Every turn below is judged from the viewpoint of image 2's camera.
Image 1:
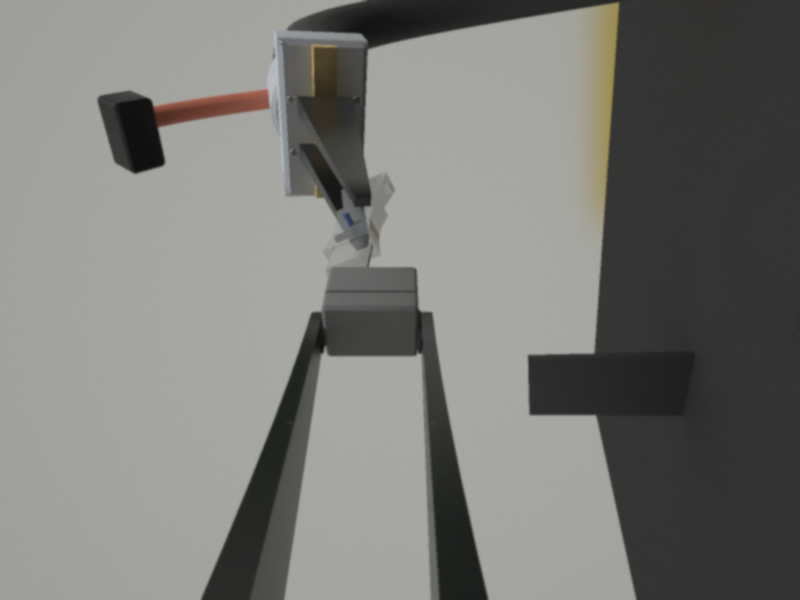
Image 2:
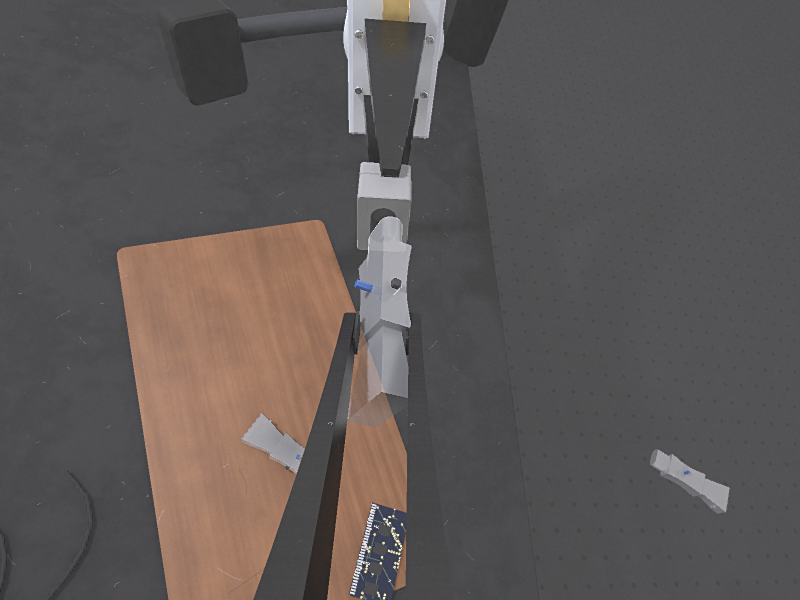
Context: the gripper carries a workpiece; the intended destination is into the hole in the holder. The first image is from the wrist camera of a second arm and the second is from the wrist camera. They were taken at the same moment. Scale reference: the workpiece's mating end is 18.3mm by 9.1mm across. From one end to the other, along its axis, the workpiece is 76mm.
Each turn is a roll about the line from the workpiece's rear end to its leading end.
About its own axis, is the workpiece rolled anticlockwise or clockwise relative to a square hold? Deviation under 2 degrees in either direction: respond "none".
clockwise
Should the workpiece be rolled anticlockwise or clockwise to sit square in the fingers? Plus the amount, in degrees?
30 degrees anticlockwise
